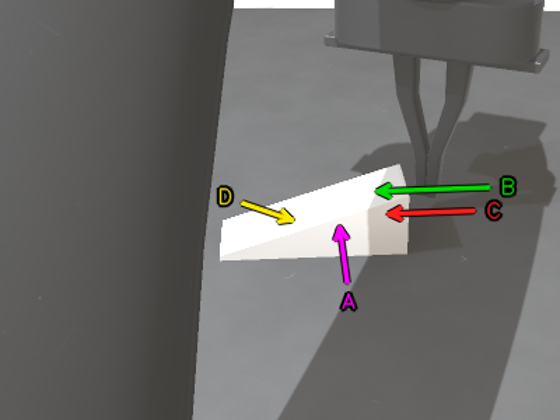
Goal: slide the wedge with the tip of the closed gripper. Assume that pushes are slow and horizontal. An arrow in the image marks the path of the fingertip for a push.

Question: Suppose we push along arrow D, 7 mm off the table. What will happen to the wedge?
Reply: It slides, and turns counterclockwise by about 15° (seen from above).
